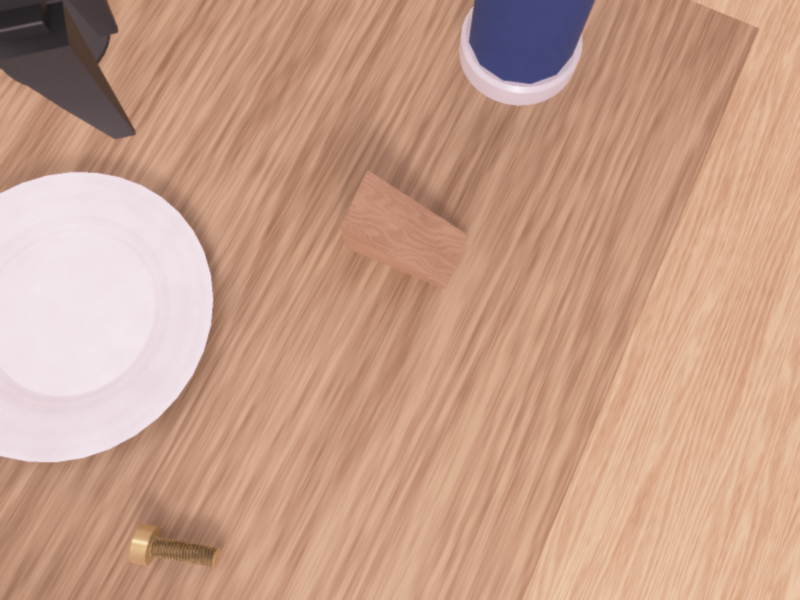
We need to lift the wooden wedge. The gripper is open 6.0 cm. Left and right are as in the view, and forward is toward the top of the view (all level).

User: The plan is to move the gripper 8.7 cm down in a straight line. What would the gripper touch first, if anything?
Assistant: Nothing
